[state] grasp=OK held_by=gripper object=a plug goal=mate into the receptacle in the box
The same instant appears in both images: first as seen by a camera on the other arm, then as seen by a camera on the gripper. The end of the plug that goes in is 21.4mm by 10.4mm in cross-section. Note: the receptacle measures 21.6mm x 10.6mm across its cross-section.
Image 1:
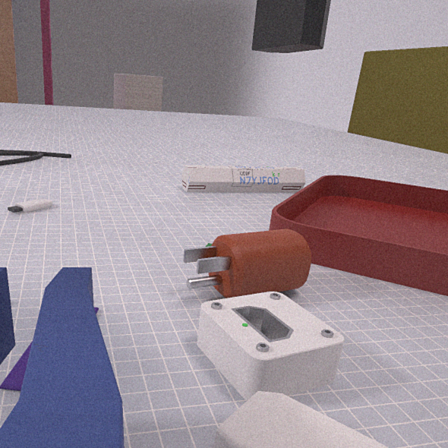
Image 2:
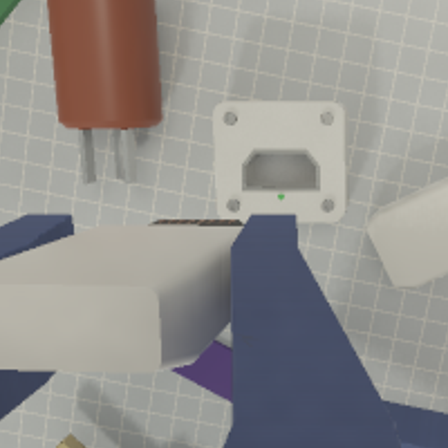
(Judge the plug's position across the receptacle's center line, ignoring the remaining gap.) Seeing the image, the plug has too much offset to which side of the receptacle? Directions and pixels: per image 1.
The left
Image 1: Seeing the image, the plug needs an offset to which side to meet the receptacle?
The right
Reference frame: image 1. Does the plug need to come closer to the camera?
No.
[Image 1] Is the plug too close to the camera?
Yes.
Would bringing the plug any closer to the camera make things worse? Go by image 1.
Yes
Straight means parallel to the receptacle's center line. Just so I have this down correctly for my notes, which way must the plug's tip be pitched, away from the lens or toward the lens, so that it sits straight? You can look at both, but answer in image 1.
Away
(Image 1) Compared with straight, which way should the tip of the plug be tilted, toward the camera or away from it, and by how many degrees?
Away from the camera, 3°
